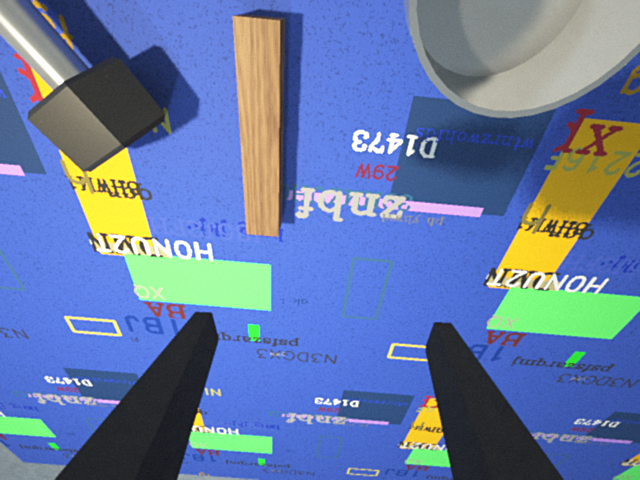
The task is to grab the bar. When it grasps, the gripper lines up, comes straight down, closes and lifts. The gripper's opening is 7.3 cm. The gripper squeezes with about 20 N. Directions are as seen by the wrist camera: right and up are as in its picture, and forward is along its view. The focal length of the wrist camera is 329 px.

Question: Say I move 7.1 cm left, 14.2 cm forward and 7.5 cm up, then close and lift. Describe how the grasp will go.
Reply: A finger hits the bar on the way in.

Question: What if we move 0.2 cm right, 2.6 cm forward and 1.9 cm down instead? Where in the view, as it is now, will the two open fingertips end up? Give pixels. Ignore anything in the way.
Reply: (239, 355) and (413, 363)

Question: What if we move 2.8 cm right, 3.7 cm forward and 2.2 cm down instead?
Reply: (303, 352) and (464, 360)

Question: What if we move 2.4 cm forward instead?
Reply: (233, 310) and (410, 318)
